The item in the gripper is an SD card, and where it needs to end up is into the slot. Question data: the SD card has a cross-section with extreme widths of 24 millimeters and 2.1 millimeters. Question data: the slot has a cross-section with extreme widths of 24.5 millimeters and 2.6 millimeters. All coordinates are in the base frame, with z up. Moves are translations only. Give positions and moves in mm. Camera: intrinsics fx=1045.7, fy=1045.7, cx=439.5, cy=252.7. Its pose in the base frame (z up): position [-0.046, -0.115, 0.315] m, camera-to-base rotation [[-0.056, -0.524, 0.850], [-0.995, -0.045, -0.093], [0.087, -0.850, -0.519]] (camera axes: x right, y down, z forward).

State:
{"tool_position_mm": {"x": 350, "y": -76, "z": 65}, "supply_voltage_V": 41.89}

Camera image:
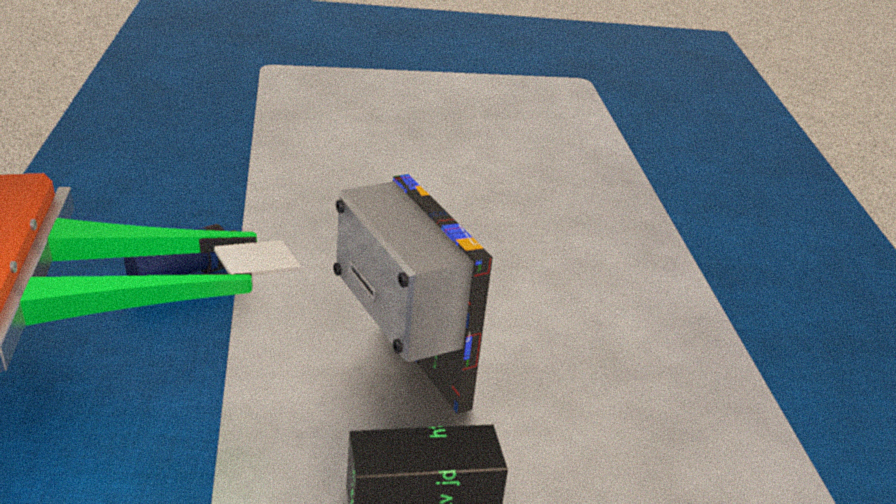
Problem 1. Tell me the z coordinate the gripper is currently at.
65

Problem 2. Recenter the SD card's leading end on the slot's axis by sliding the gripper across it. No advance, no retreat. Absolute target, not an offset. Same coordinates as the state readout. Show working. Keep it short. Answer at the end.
Now at {"x": 350, "y": -76, "z": 65}
Move by {"x": -14, "y": -6, "z": -11}
x: 350 - 14 = 336
y: -76 - 6 = -82
z: 65 - 11 = 54
=> {"x": 336, "y": -82, "z": 54}
